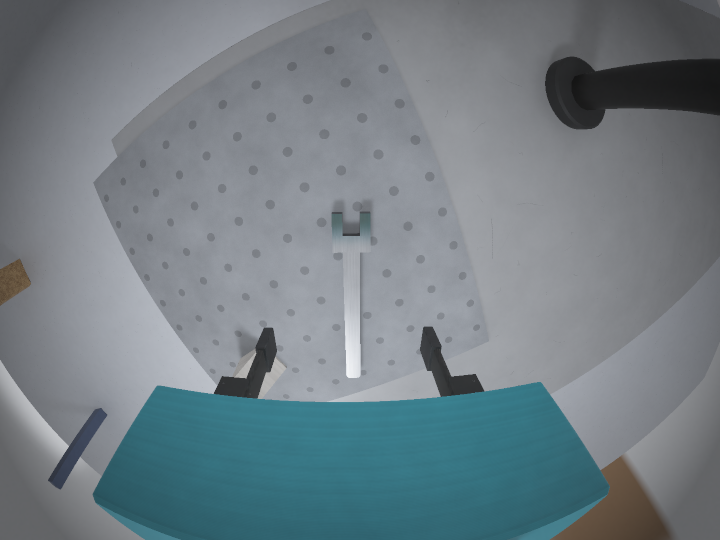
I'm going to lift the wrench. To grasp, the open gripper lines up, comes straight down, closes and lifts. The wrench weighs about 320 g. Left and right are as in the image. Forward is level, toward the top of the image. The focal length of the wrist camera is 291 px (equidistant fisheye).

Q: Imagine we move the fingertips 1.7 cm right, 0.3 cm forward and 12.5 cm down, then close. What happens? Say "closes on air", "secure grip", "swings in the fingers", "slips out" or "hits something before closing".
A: closes on air

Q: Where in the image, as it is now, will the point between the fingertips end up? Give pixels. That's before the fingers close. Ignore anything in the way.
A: [365, 262]

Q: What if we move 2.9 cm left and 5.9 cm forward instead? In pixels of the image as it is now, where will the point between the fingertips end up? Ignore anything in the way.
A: [290, 247]

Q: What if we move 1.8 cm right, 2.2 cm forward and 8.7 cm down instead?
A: [369, 258]

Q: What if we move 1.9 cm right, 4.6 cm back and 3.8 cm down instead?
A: [373, 357]

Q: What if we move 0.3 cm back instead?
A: [348, 344]
